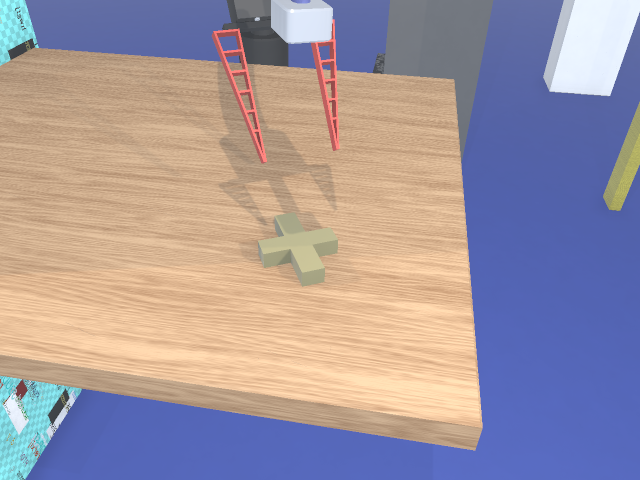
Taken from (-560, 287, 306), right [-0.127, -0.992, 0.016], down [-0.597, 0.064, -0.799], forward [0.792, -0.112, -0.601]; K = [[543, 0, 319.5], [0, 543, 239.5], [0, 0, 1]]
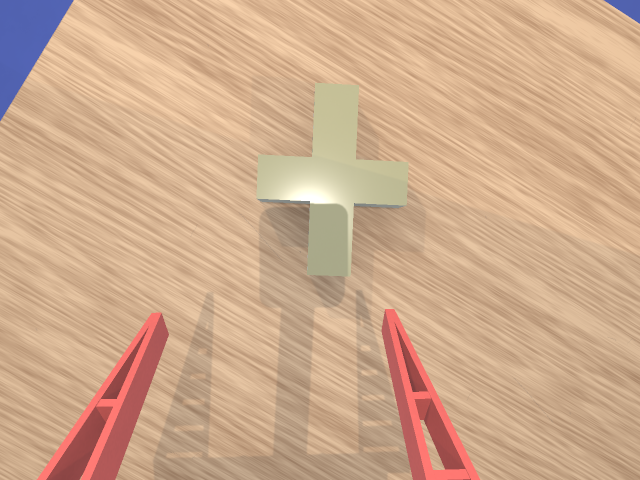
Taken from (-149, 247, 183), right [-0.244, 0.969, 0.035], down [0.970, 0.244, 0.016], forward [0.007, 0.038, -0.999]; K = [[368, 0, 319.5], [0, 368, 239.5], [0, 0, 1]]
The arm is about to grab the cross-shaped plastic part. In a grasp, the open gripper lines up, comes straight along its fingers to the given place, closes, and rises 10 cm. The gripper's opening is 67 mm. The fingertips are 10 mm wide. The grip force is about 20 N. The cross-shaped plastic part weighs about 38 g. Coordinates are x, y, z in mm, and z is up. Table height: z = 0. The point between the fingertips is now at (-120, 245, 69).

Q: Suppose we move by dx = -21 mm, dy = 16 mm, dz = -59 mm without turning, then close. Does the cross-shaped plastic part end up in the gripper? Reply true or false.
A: true

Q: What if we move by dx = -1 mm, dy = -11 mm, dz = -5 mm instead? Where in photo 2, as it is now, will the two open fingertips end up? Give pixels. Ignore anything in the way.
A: (137, 309) and (347, 306)

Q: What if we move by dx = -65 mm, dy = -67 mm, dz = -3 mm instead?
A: (4, 62) and (225, 64)
